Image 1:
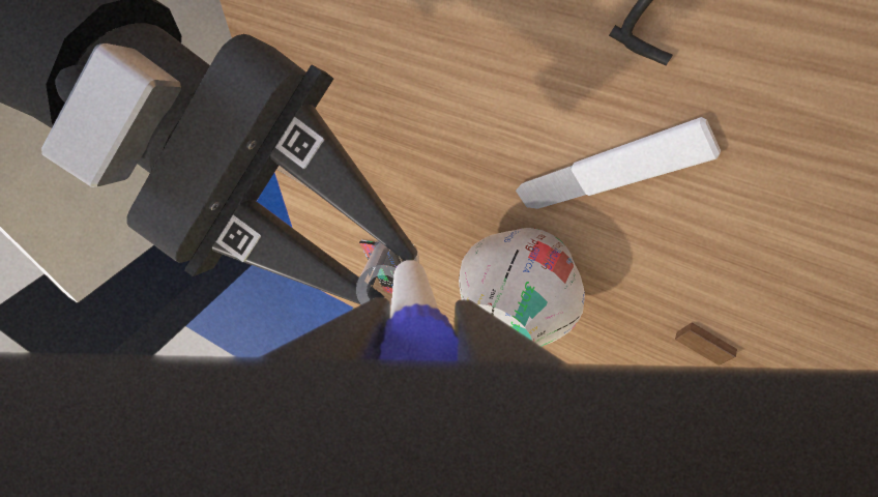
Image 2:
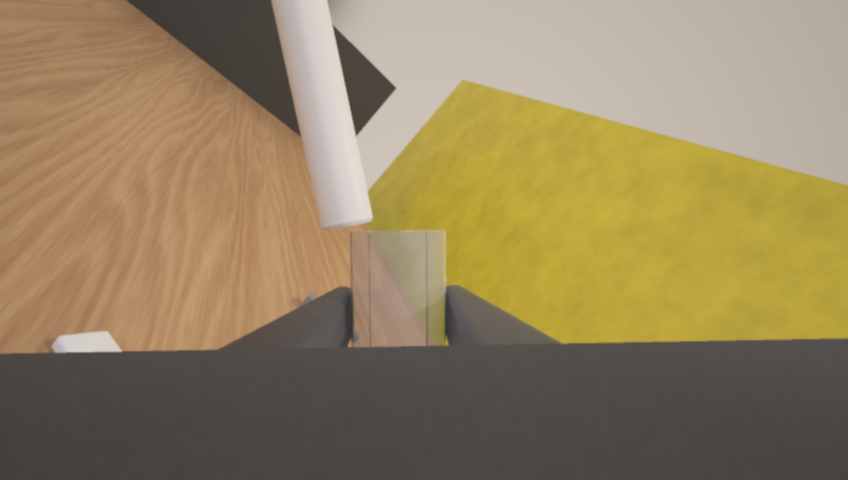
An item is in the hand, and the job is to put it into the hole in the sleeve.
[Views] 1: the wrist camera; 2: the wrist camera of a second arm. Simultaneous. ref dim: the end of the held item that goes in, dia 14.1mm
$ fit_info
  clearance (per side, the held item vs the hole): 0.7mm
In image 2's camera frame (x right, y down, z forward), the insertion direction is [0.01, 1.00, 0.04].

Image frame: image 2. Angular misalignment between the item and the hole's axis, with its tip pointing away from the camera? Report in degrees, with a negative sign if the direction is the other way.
1
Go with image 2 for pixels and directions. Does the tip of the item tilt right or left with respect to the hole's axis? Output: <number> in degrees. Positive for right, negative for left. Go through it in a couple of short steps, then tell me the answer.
Tip at [348, 226]
50 mm back along its center line: [308, 41]
If it were straight, that would be at [345, 40]
The difference has a component of 36.8 px left
At about 3.83 px/mm, that's 36.8 / 3.83 = 9.6 mm
Its rear end leans asin(9.6 / 50) = 11° that way, so its tip points right
=> 11
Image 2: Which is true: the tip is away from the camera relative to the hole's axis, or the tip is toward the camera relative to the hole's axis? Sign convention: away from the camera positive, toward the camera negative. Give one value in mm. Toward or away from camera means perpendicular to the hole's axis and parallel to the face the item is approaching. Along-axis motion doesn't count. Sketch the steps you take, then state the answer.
Image 2: tip at [348, 226], hole at [397, 231]
Image 1: tip at [409, 275], hole at [383, 291]
Let g be the gap along the axis, d the offset away from image 2's camera, and s the offset to the right in image 2
s ≈ -13.2 mm
In image 2 it looks 1.4 mm out along the axis: 1.0 g + 0.01 d = 1.4
In image 1 it looks 8.9 mm across the axis (right is positive): 0.98 d - 0.22 s = 8.9
Solving: g = 1.3 mm, d = 6.1 mm
=> 6.1
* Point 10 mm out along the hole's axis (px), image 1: [380, 299]
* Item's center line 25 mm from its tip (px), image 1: [411, 285]
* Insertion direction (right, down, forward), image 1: [0.00, -0.28, 0.96]
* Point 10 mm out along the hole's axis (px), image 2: [397, 192]
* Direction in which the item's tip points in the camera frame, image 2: [0.20, 0.98, 0.07]
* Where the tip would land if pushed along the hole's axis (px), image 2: [348, 231]
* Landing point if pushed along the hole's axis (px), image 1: [410, 274]
